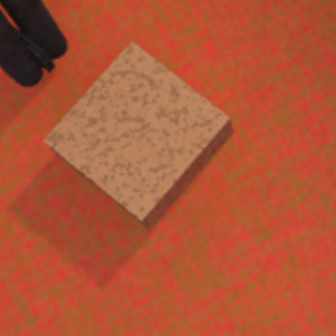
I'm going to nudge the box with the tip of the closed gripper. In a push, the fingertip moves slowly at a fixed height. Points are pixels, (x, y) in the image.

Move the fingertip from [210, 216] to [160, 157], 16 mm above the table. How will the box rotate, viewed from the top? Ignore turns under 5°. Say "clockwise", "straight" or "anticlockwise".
straight
